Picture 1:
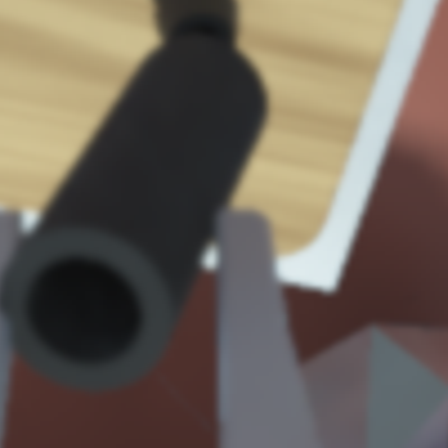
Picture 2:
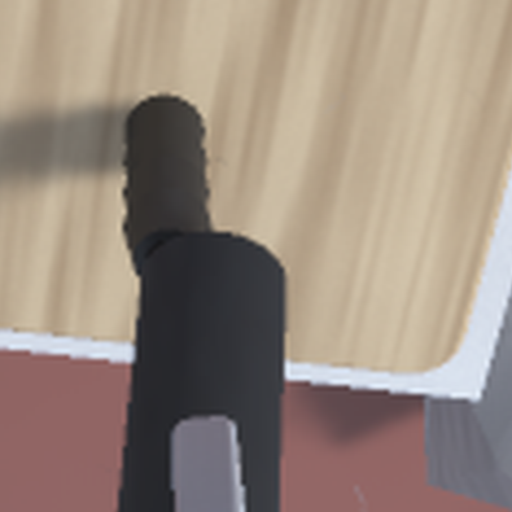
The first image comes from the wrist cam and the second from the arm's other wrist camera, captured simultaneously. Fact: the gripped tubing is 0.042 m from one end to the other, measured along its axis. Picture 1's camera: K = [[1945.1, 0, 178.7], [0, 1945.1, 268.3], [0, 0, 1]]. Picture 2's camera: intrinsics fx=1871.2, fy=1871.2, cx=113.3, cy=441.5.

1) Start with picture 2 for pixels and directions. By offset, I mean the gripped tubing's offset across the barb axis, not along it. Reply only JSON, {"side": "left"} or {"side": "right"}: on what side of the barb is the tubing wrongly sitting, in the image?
{"side": "right"}
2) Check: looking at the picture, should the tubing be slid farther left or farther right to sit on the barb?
Farther left
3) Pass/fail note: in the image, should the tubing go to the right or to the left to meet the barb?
To the left
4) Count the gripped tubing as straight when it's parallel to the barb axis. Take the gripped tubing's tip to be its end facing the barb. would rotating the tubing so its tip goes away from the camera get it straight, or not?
yes
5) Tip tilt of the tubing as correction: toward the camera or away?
As correction, the tip should be tilted 16° away from the camera.
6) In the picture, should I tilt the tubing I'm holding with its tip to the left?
Yes
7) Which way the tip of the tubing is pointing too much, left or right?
It points too much to the right.
